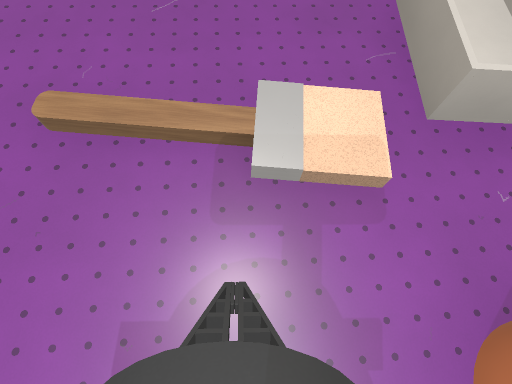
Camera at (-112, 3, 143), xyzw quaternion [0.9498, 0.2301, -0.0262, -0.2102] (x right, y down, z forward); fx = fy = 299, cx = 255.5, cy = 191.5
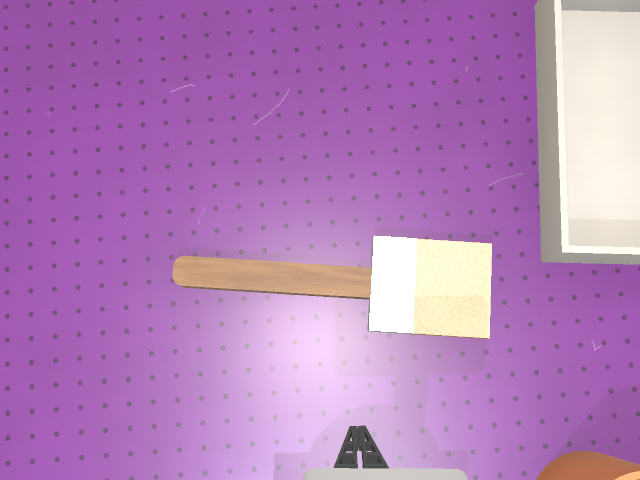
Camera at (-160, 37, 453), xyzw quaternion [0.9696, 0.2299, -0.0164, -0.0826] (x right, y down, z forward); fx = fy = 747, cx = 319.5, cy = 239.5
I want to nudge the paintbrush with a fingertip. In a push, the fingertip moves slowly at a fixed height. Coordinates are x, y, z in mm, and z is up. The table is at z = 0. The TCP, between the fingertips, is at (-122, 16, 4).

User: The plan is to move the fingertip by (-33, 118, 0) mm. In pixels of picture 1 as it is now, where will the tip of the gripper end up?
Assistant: (278, 82)

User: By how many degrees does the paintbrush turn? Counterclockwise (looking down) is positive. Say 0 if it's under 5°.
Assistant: 29
